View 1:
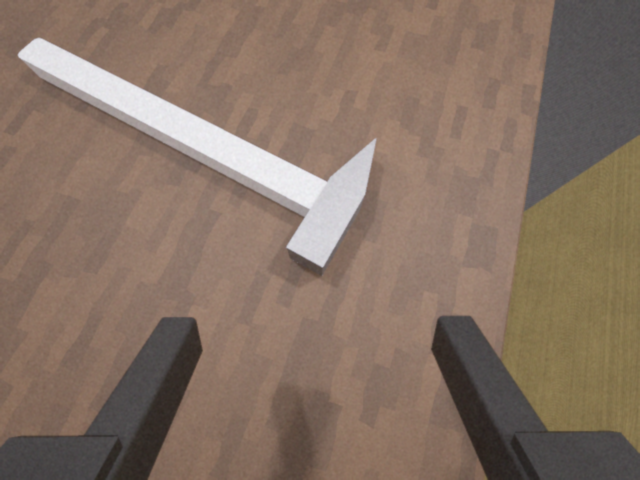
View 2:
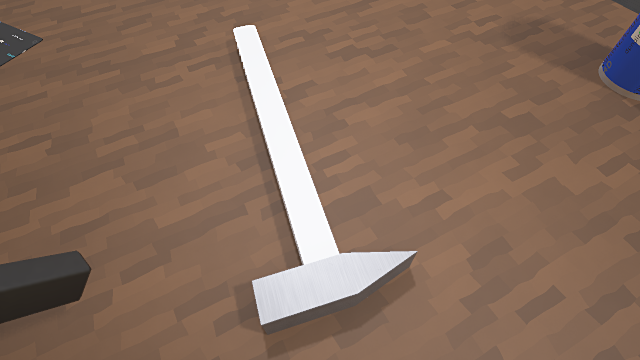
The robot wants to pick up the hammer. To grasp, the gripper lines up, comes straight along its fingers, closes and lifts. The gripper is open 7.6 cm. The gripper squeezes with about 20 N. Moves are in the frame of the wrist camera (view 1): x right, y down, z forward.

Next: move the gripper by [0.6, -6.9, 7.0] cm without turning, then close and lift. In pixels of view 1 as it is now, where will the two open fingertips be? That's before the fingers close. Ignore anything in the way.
[259, 168] and [398, 168]

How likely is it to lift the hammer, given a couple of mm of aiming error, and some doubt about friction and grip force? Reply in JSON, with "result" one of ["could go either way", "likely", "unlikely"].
{"result": "unlikely"}
